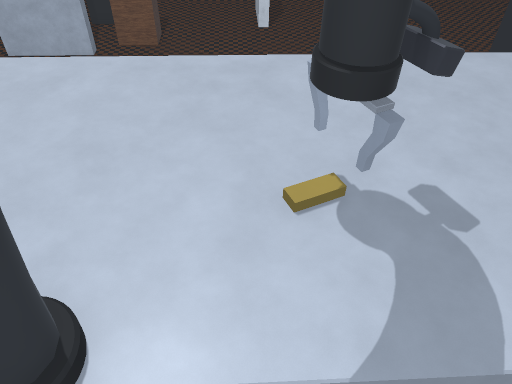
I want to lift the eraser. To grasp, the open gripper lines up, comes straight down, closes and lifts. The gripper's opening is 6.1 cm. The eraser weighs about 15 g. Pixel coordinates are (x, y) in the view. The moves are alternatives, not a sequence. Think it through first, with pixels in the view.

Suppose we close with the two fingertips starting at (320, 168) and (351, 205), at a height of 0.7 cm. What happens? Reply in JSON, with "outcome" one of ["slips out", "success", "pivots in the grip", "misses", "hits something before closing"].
Way in: clear.
The fingers overlap it by 0.6 cm from their tips.
Width at the pads: 2.3 cm
Once gripped, the pads press on it head-on.
Weight: about 15 g
Center of mass: (314, 191), 2.4 cm horizontally from the middle of where it's gripped
The pads can hold that.
Answer: {"outcome": "success"}

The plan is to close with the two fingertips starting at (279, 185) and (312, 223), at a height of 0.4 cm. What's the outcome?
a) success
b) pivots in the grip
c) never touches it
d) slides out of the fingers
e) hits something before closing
Way in: clear.
The fingers overlap it by 0.9 cm from their tips.
Width at the pads: 2.3 cm
Once gripped, the pads press on it head-on.
Weight: about 15 g
Center of mass: (314, 191), 2.4 cm horizontally from the middle of where it's gripped
The pads can hold that.
Answer: a

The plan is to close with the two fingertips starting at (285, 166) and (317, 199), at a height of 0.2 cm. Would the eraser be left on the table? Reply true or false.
Way in: a finger hits the eraser at (317, 196).
Answer: true

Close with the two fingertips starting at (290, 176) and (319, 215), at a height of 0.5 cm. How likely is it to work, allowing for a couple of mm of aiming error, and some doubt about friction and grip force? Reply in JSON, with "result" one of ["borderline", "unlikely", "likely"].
Way in: clear.
The fingers overlap it by 0.8 cm from their tips.
Width at the pads: 2.3 cm
Once gripped, the pads press on it head-on.
Weight: about 15 g
Center of mass: (314, 191), 1.1 cm horizontally from the middle of where it's gripped
The pads can hold that.
Answer: {"result": "likely"}

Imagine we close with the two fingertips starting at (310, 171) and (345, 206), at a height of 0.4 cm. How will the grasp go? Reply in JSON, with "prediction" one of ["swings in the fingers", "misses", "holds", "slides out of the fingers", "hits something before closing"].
Way in: clear.
The fingers overlap it by 0.9 cm from their tips.
Width at the pads: 2.3 cm
Once gripped, the pads press on it head-on.
Weight: about 15 g
Center of mass: (314, 191), 1.7 cm horizontally from the middle of where it's gripped
The pads can hold that.
Answer: {"prediction": "holds"}

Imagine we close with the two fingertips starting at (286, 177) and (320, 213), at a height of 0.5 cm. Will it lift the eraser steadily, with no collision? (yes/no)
Way in: clear.
The fingers overlap it by 0.8 cm from their tips.
Width at the pads: 2.4 cm
Once gripped, the pads press on it about 5° from head-on.
Weight: about 15 g
Center of mass: (314, 191), 1.2 cm horizontally from the middle of where it's gripped
The pads can hold that.
Answer: yes

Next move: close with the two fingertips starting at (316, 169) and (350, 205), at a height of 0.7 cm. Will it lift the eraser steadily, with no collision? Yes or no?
Way in: clear.
The fingers overlap it by 0.6 cm from their tips.
Width at the pads: 2.3 cm
Once gripped, the pads press on it head-on.
Weight: about 15 g
Center of mass: (314, 191), 2.1 cm horizontally from the middle of where it's gripped
The pads can hold that.
Answer: Yes
